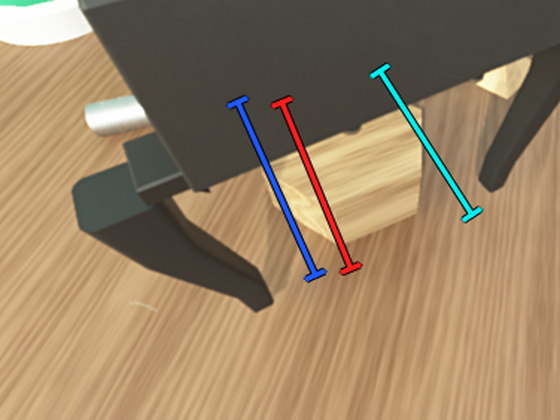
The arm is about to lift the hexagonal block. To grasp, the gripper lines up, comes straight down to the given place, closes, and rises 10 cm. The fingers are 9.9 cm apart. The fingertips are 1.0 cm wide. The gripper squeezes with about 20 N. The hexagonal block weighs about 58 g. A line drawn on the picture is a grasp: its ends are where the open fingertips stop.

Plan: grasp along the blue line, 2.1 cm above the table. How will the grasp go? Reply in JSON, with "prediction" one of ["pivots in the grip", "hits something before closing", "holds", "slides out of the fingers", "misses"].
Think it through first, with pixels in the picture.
Open fingertips: [237, 102] and [315, 275]
Way in: clear.
The fingers overlap it by 0.6 cm from their tips.
They meet a corner or a slope.
That's too steep for friction to hold.
Answer: {"prediction": "slides out of the fingers"}
